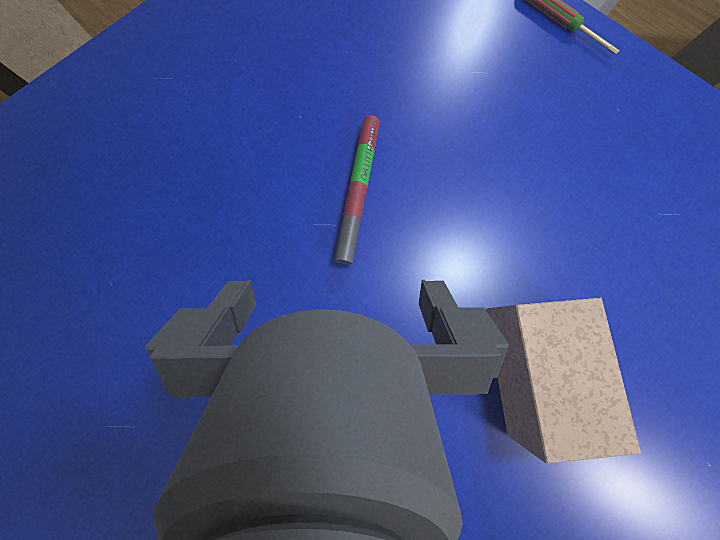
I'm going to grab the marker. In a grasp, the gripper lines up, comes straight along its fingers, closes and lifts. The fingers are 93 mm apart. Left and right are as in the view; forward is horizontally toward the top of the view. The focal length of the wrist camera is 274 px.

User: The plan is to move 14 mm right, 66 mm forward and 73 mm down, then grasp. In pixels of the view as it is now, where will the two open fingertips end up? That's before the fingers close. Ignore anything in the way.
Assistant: [306, 225] and [412, 225]

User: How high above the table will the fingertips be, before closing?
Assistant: 11 mm

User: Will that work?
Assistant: Yes.

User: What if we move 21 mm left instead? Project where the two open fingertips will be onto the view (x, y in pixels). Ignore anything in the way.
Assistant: [215, 292] and [382, 291]

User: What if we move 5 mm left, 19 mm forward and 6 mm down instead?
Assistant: [251, 260] and [408, 260]
